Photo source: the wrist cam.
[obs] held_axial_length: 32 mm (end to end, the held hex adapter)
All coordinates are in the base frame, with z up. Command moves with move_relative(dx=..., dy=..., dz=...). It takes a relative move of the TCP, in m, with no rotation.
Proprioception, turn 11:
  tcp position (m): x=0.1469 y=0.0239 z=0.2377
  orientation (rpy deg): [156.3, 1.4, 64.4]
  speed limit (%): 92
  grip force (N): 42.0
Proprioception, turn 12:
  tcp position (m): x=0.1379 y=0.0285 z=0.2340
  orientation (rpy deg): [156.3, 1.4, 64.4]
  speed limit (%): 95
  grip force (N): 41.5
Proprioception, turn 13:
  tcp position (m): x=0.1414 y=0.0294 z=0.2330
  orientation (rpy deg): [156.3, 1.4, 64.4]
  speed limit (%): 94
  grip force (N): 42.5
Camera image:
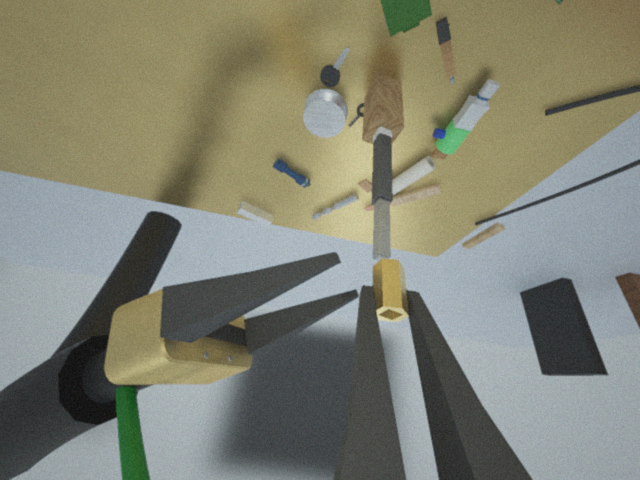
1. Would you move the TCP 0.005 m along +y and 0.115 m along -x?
move_relative(dx=-0.1150, dy=0.0050, dz=0.0000)
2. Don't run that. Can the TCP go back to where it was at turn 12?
move_relative(dx=-0.0035, dy=-0.0009, dz=0.0010)
